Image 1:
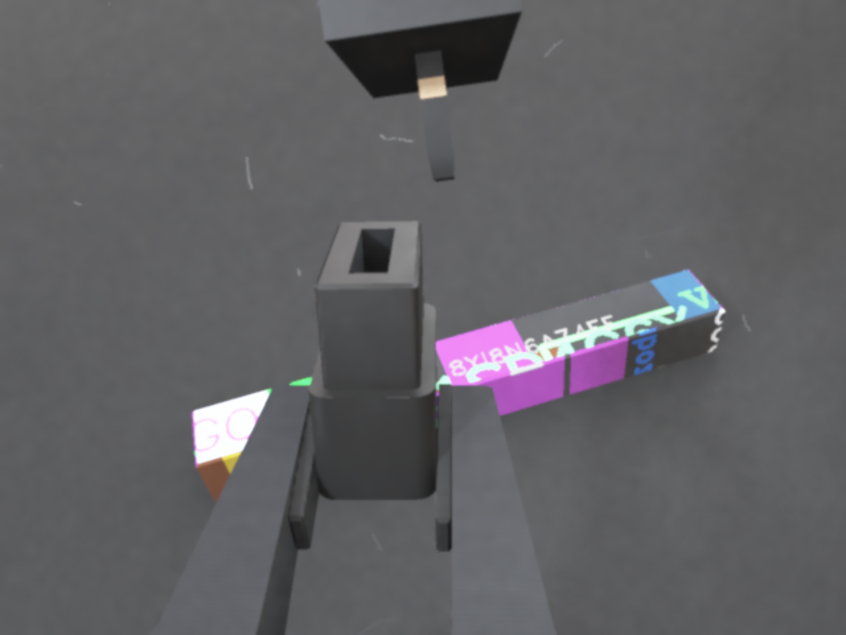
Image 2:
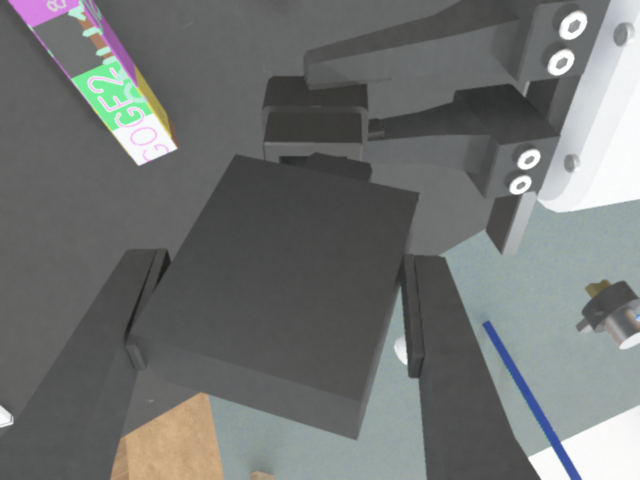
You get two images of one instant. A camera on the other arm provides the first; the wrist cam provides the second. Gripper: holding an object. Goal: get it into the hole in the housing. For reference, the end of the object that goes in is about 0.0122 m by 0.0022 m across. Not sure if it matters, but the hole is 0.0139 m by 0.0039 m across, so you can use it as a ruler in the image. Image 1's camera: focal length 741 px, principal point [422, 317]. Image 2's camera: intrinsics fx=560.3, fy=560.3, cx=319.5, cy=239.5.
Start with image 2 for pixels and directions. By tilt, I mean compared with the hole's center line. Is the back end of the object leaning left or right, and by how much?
Left, 15°
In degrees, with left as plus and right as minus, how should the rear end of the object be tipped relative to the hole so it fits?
-15°
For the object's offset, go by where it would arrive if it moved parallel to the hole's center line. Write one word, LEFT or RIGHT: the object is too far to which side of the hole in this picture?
RIGHT
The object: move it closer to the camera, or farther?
Farther
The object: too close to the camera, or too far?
Too close
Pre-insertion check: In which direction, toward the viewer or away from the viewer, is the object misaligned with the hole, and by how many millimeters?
Toward the viewer, 7.8 mm
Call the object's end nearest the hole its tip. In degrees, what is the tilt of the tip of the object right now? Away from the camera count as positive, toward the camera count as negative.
-8°
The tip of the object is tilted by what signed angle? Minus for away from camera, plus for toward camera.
+8°
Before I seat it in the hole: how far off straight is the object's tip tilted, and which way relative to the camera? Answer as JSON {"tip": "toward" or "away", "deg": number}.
{"tip": "toward", "deg": 8}
